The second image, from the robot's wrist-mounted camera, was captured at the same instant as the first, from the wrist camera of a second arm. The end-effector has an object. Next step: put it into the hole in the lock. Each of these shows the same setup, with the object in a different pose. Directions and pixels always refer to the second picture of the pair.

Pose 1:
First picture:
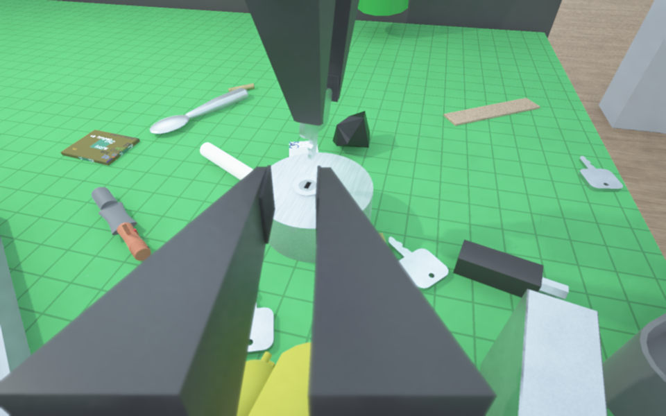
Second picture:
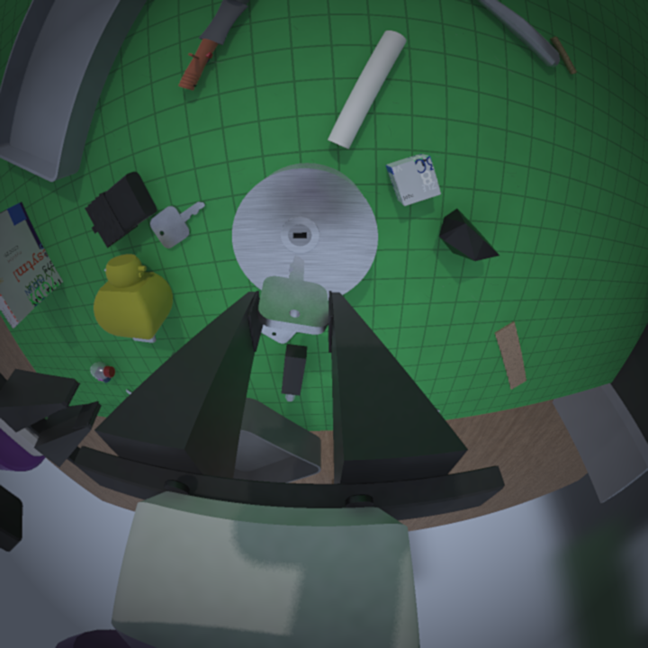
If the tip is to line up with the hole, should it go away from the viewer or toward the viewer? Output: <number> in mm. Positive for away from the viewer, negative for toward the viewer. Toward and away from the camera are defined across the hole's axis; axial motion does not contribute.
-3.5
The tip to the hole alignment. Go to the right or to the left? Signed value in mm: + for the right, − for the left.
-0.7
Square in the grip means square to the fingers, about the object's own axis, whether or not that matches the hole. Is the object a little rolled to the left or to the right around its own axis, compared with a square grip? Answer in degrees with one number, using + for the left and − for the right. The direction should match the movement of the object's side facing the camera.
-14
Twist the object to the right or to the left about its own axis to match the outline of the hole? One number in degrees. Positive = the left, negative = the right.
14
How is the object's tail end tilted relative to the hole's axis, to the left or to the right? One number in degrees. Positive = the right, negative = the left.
4

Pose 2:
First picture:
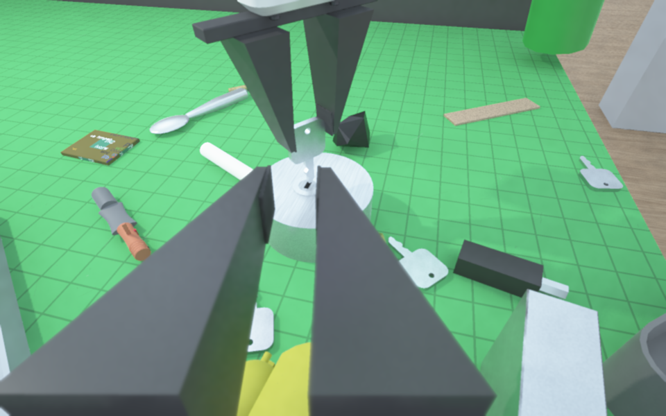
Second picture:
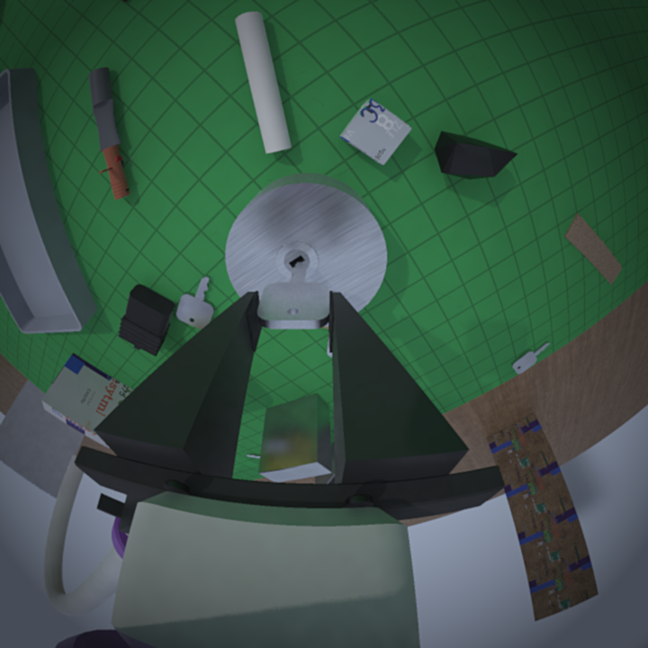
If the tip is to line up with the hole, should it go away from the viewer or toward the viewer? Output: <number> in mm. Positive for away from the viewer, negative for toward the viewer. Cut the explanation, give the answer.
-0.3
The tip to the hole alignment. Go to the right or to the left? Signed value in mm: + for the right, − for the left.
-1.5
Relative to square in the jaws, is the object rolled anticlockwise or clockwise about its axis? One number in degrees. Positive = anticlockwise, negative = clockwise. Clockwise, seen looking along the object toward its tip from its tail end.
0
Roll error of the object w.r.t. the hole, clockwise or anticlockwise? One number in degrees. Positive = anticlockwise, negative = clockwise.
-34
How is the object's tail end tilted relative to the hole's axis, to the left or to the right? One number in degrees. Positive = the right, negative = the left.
0

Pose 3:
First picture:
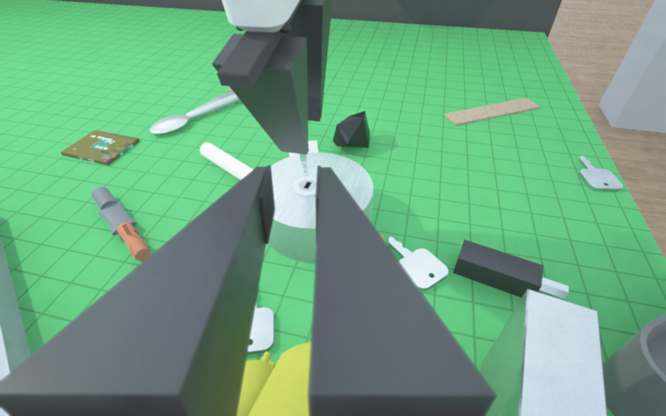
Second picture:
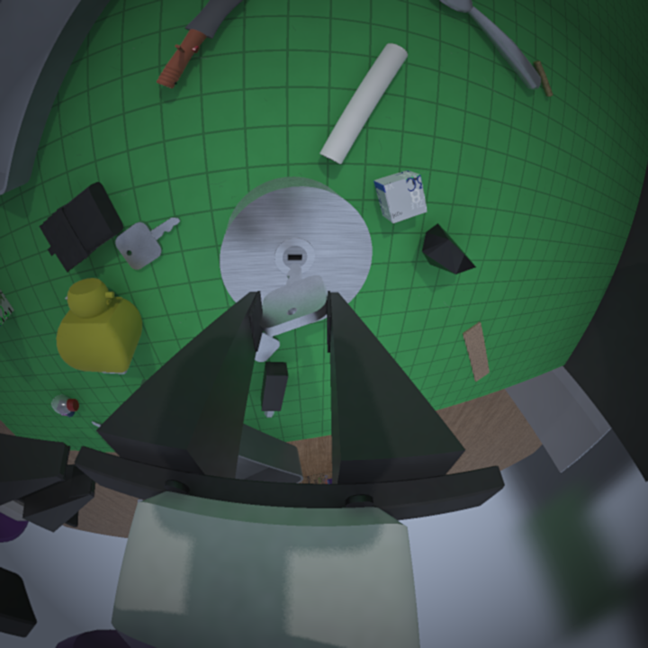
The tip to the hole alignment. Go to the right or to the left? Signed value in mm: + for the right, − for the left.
1.8
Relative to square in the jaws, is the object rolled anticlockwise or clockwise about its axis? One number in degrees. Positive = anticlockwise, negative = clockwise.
21
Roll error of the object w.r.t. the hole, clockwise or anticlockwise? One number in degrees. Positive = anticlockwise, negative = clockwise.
25
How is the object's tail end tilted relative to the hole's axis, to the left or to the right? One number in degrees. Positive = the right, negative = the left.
-7
